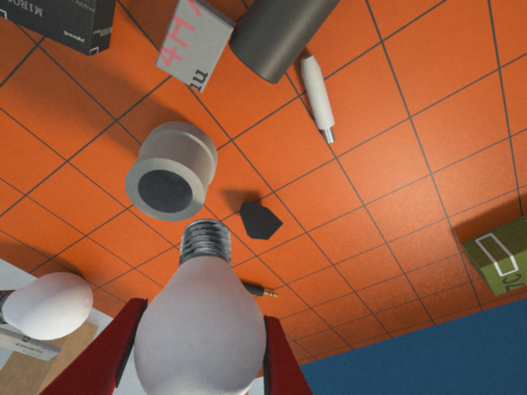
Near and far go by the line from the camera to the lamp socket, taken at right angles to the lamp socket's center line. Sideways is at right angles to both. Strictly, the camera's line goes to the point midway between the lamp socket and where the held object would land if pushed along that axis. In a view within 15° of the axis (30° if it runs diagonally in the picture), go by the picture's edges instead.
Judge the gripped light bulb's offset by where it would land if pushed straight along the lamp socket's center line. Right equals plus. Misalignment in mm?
26.2 mm
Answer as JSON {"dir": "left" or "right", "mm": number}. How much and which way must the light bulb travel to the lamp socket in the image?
{"dir": "left", "mm": 26.2}
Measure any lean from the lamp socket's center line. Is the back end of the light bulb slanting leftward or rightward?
It slants rightward.
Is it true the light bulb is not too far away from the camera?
No
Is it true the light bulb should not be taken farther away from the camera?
Yes
